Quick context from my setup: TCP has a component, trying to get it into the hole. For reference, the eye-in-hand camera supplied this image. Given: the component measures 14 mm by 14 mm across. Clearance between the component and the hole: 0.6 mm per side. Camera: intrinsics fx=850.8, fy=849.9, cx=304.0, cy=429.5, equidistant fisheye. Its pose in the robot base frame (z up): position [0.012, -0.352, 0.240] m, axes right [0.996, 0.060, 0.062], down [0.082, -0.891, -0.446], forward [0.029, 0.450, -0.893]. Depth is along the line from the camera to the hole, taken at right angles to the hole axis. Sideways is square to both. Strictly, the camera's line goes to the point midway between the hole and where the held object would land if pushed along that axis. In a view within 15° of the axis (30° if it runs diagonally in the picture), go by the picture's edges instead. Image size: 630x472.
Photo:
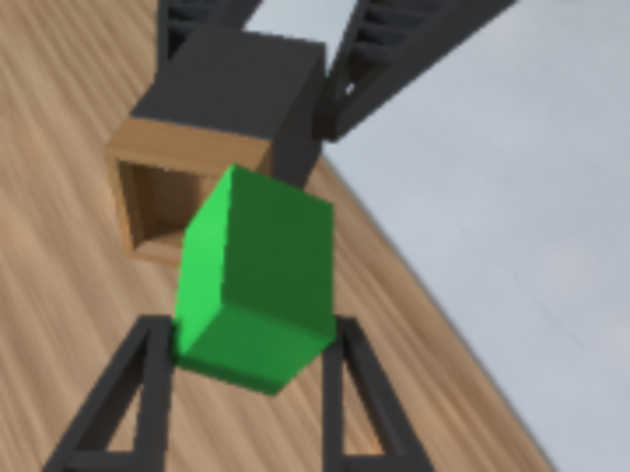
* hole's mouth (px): (182, 219)
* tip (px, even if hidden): (257, 214)
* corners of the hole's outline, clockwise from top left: (126, 168), (231, 188), (236, 267), (140, 246)
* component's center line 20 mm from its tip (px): (250, 340)
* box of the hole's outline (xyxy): [126, 168, 236, 267]
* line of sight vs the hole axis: 50 degrees
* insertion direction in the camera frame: [0.30, -0.80, 0.52]
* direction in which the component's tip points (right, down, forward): [0.01, -0.87, 0.50]
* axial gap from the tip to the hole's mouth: 3.0 mm
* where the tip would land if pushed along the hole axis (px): (265, 199)
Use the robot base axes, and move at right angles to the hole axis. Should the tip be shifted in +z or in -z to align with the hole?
-z
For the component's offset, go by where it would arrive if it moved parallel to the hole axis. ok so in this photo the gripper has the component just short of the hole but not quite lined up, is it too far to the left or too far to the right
too far to the right
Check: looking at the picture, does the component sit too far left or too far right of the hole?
Too far right
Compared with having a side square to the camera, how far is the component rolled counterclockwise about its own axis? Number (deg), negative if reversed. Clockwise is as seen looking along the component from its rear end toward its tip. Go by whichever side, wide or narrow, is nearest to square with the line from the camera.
-25
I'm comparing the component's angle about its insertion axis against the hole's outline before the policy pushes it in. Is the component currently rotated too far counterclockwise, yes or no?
No.
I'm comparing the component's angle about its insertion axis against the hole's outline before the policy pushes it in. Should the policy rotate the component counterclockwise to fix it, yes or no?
Yes.
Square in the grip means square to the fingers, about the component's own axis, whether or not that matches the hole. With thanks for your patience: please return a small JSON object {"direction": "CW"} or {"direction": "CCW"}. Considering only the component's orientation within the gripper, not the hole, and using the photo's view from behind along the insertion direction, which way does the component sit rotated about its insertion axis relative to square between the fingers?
{"direction": "CW"}
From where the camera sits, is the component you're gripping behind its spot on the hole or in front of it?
In front
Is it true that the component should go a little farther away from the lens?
Yes
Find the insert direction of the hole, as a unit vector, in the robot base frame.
[0.25, 0.97, -0.08]
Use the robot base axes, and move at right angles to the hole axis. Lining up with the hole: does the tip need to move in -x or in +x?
-x
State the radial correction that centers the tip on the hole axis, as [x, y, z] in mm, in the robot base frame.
[-11.6, 2.3, -7.8]
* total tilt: 17 degrees
